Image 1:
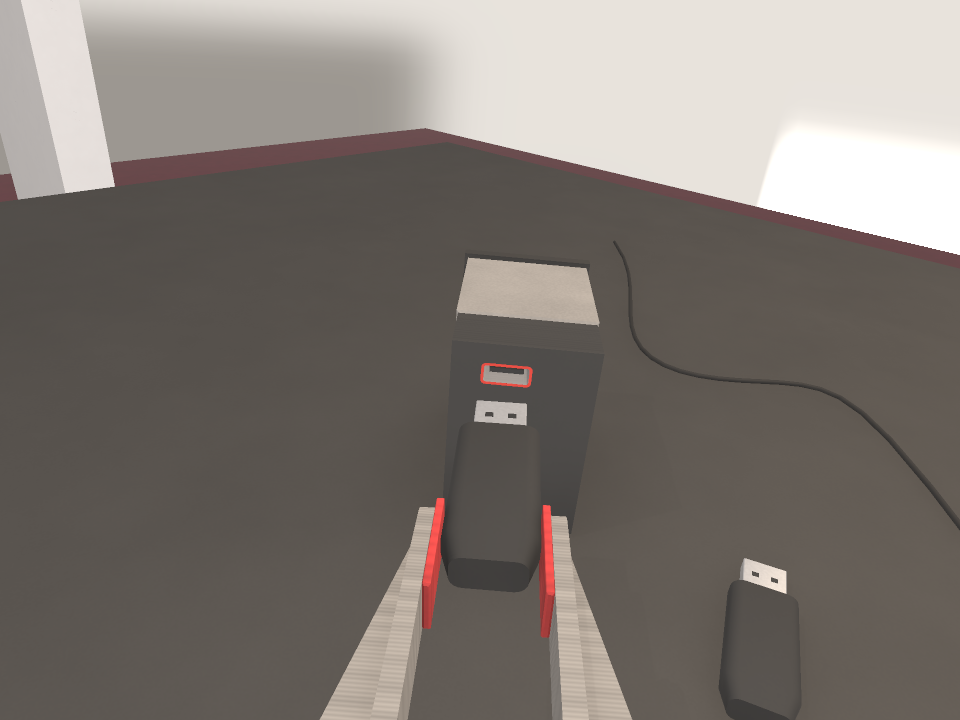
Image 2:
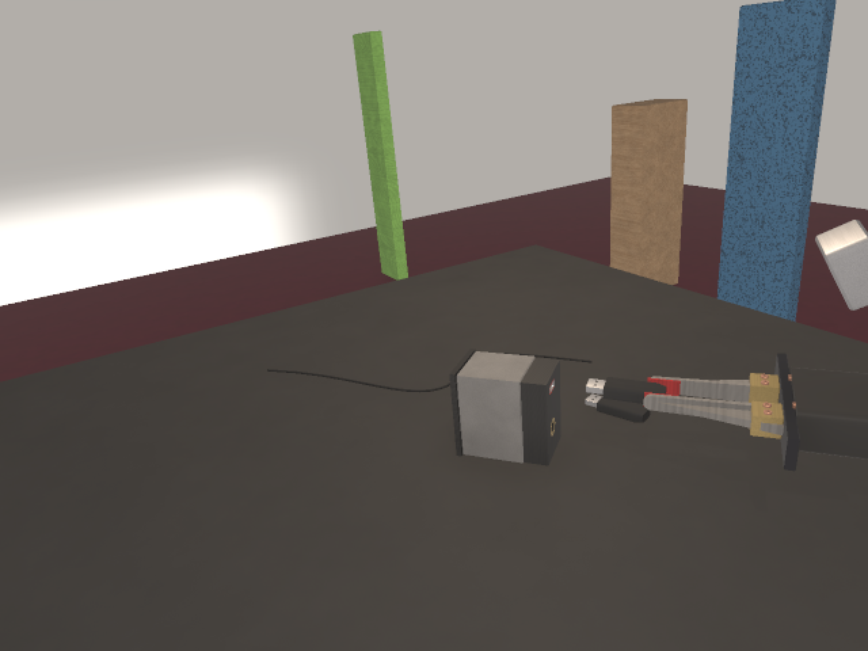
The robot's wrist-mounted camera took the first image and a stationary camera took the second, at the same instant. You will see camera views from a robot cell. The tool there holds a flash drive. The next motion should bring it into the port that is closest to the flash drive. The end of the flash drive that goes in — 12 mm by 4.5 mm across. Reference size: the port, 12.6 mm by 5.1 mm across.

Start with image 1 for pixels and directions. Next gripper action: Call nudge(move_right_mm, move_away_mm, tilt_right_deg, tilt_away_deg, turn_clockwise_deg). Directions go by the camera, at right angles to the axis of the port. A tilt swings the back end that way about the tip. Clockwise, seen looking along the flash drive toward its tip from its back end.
nudge(0.8, 4.8, 1, -2, 2)
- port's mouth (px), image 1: [506, 375]
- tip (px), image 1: [501, 409]
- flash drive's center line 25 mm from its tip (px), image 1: [496, 477]
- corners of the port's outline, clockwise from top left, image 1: [484, 365], [529, 369], [527, 385], [482, 381]
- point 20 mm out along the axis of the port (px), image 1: [504, 414]
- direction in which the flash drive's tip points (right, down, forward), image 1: [0.07, -0.50, 0.86]
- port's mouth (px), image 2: [551, 386]
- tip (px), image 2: [587, 385]
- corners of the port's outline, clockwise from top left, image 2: [553, 379], [554, 385], [549, 394], [549, 387]
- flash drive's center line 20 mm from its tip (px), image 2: [617, 389]
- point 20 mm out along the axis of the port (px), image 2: [580, 389]
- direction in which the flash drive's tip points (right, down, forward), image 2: [-0.93, -0.10, 0.37]
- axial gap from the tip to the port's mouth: 24.9 mm
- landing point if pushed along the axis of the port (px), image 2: [551, 381]
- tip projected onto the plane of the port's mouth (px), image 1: [504, 359]
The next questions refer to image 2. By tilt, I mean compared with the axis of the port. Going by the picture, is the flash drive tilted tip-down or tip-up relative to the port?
tip-up
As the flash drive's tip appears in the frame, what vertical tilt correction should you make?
Tip tilted down
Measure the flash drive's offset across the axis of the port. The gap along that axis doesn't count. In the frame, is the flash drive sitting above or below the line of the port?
Above
